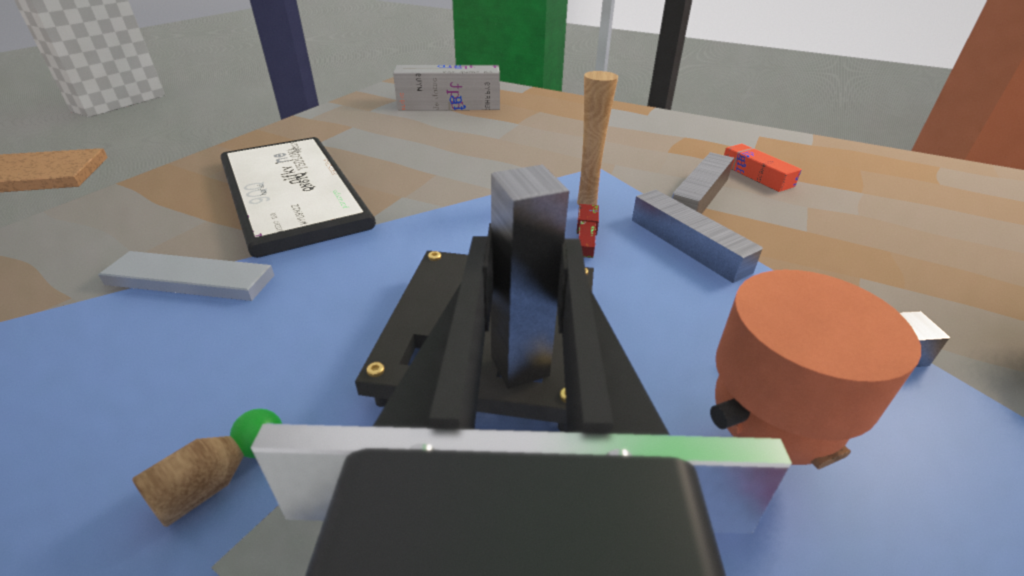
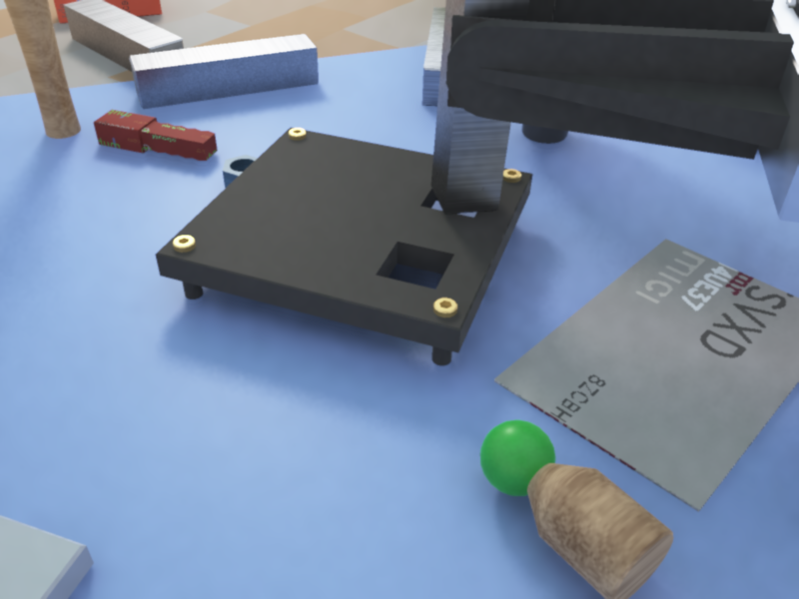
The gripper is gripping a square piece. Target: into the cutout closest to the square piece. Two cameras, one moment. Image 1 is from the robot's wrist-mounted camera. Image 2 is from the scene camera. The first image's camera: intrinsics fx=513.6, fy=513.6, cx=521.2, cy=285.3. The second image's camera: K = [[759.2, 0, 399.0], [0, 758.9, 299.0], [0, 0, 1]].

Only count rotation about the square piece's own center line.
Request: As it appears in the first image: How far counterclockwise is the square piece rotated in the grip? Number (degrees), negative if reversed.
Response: 24
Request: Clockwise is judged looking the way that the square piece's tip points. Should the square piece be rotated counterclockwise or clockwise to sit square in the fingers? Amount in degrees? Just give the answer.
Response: 24° clockwise
